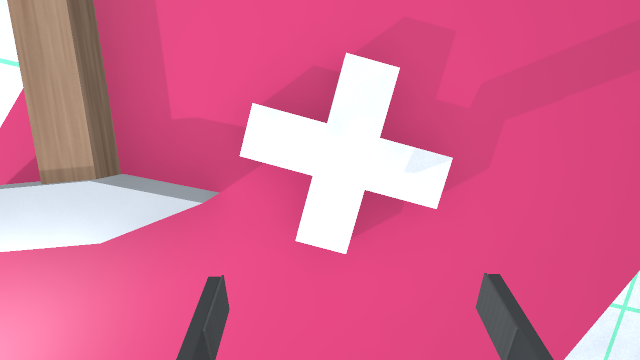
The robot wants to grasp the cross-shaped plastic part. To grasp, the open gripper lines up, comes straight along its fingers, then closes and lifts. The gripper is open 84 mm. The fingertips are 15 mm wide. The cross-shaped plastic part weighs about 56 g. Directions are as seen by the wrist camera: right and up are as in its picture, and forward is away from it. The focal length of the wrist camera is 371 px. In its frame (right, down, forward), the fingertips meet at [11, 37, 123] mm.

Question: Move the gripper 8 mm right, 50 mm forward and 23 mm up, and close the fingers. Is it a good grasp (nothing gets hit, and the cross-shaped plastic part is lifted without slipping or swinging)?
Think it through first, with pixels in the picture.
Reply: Open fingertips: [270, 211] and [450, 210]
Their height above the table: 10 mm
Way in: clear.
The fingers overlap it by 11 mm from their tips.
Width at the pads: 64 mm
Once gripped, the pads press on it about 15° from head-on.
Weight: about 56 g
Center of mass: [344, 155]
The pads can hold that.
Answer: Yes
